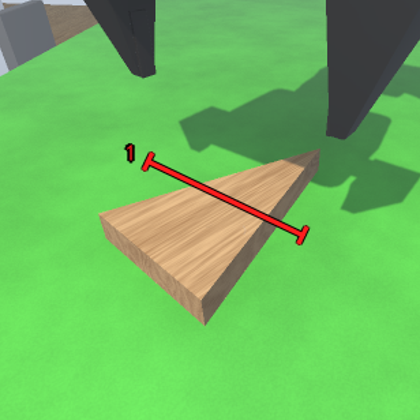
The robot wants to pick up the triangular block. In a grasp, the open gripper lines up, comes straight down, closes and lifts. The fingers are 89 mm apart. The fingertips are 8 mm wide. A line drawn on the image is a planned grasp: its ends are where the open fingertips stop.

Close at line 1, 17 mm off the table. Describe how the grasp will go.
A finger catches its edge, and pushes it aside.
